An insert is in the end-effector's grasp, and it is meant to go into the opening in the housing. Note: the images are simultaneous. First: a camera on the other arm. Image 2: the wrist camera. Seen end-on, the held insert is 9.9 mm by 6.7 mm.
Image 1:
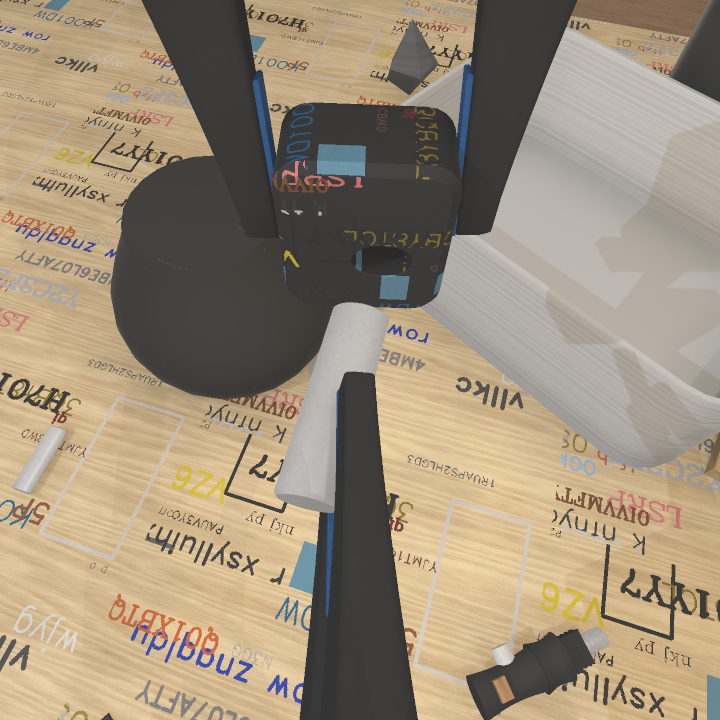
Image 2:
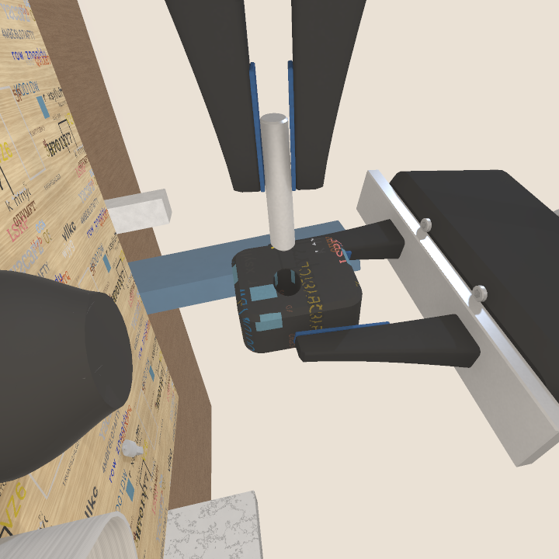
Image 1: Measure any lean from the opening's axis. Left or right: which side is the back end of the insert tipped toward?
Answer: Left
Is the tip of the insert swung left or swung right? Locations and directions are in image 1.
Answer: It's swung right.
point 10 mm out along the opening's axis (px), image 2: (285, 256)
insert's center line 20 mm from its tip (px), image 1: (332, 415)
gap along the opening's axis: 11.9 mm
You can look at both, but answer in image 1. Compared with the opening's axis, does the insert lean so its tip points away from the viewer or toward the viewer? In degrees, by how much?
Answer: away, 1°
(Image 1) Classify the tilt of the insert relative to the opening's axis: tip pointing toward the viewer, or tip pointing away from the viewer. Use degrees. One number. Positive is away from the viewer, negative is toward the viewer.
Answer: 1
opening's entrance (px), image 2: (286, 281)
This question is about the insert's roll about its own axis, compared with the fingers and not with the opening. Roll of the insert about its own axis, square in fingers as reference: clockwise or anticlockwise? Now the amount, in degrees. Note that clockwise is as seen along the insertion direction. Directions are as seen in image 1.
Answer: anticlockwise, 10°
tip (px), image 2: (282, 243)
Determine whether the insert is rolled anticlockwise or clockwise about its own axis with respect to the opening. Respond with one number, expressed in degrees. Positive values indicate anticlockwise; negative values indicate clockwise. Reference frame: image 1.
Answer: 1
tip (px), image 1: (361, 313)
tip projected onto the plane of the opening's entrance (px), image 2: (284, 273)
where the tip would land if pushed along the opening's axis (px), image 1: (363, 261)
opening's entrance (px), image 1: (381, 262)
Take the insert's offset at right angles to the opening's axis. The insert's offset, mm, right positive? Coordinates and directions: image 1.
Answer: -3.4 mm
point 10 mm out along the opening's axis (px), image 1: (381, 305)
